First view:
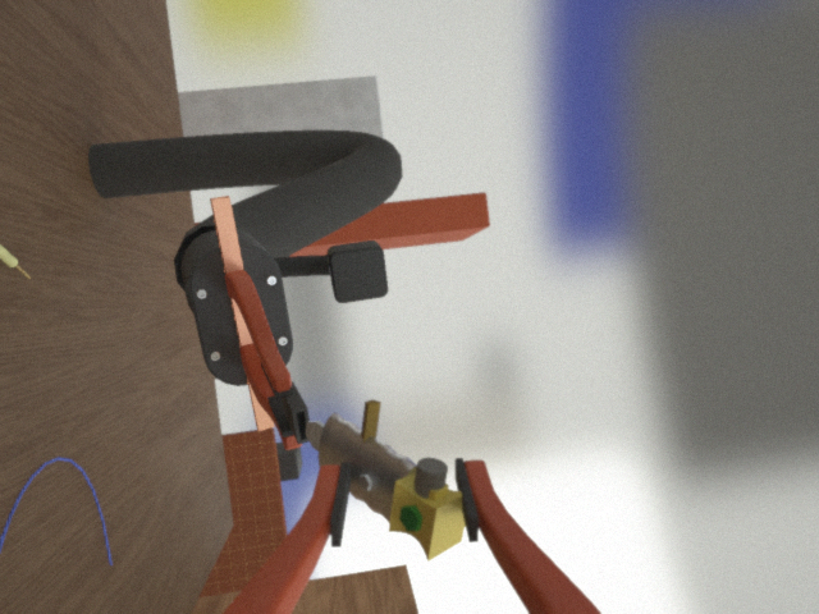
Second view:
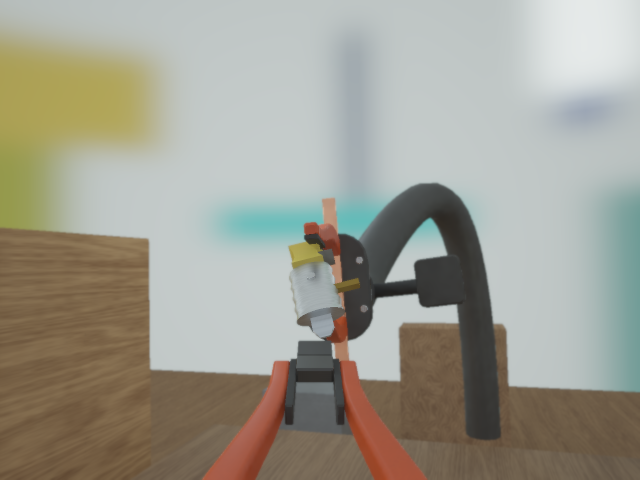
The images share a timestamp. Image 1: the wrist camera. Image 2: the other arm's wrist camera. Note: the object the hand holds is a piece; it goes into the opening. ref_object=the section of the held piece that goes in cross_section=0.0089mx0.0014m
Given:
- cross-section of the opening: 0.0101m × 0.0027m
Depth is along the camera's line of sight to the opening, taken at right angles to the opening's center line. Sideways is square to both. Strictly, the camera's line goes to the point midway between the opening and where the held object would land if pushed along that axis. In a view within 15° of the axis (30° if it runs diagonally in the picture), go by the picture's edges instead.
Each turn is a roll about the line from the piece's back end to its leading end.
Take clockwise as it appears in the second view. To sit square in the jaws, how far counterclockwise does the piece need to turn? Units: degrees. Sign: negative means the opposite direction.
-13

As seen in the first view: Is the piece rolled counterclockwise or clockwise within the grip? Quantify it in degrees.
13° clockwise

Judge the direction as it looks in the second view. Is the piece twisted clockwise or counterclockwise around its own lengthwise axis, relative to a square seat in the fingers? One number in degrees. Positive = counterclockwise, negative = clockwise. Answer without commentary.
13

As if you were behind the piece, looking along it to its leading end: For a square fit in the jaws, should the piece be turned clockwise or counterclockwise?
Counterclockwise
